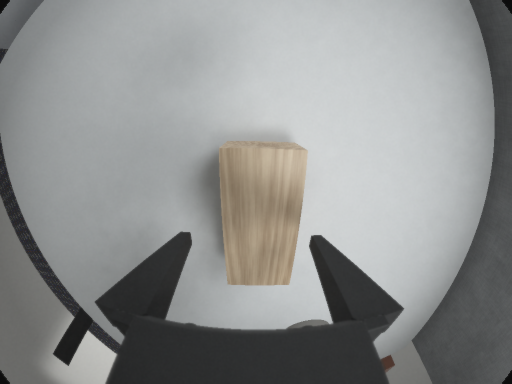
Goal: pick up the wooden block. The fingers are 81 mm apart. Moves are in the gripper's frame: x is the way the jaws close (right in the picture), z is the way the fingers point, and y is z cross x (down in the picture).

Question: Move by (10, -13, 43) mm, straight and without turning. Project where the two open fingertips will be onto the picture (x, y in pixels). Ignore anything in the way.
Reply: (215, 196) and (311, 199)

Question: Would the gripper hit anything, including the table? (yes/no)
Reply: no
